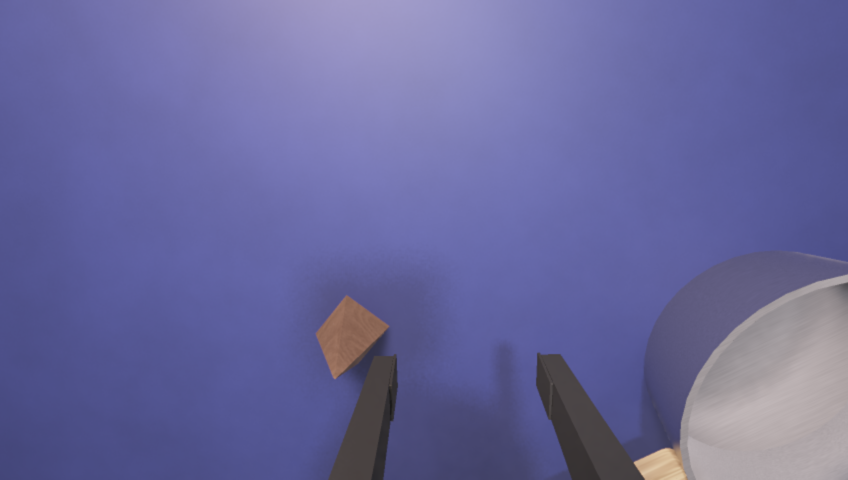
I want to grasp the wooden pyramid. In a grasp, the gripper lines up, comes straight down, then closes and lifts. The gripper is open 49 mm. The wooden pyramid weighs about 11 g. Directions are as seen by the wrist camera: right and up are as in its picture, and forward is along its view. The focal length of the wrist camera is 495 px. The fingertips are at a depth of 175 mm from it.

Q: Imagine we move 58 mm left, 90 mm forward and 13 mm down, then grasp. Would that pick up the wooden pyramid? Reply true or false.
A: true
